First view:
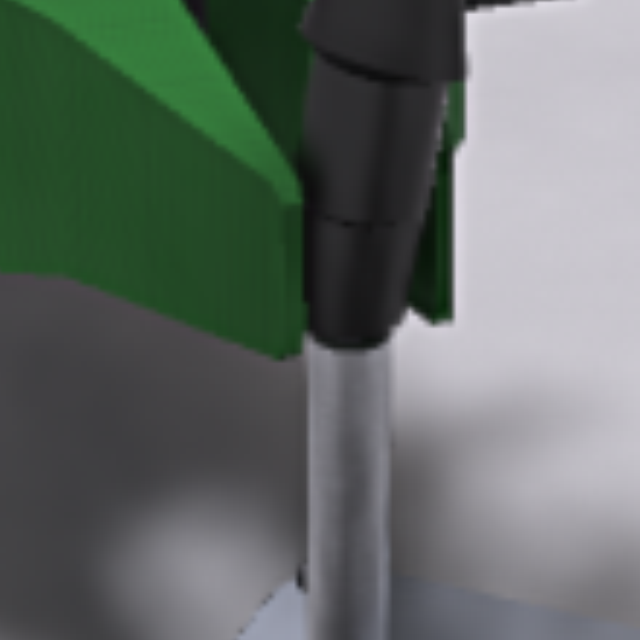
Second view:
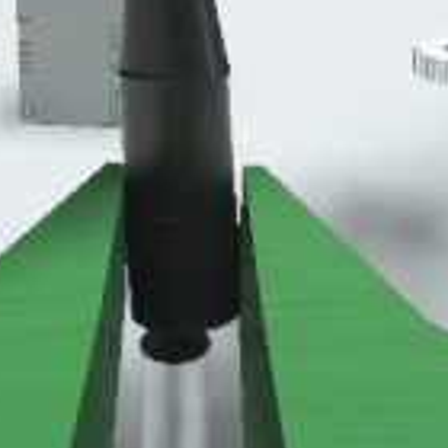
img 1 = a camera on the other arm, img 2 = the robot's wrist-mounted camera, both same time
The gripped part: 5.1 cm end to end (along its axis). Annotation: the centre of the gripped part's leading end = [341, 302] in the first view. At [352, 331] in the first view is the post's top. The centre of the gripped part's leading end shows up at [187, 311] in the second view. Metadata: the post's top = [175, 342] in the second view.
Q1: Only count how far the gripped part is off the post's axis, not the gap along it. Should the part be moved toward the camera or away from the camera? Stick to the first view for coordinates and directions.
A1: away from the camera
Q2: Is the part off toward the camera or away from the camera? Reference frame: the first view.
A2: toward the camera
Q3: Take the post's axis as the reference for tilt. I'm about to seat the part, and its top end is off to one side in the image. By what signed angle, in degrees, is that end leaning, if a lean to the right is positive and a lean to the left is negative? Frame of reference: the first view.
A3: 6.9°
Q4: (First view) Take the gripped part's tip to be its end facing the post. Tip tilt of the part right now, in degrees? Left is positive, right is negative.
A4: +6.9°
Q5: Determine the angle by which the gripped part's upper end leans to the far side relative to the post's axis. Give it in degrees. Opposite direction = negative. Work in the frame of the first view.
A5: -7.5
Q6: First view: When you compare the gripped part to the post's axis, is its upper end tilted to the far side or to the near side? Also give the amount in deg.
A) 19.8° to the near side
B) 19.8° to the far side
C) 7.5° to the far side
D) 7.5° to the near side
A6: D
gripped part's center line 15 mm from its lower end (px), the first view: [365, 155]
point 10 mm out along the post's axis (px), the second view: [175, 255]
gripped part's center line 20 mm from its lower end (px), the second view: [175, 119]
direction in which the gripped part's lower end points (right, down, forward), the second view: [0.05, 0.99, 0.12]
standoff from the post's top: 3.3 mm
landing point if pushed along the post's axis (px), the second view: [187, 339]
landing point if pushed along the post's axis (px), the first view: [340, 336]
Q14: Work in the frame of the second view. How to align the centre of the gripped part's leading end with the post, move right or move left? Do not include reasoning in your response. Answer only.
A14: left
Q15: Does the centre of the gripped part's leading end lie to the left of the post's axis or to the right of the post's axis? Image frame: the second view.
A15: right
